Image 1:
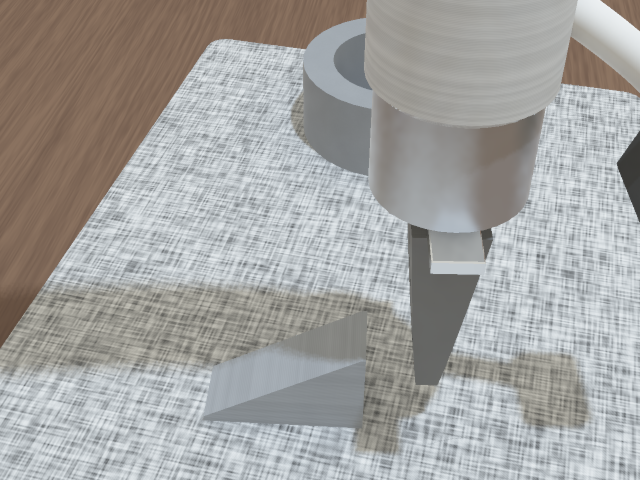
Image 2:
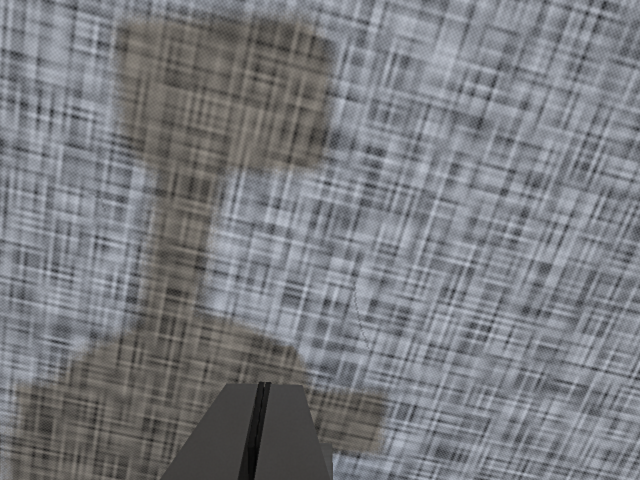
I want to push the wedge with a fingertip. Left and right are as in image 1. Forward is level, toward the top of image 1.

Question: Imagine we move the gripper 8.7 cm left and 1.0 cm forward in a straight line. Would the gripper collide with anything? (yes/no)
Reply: yes
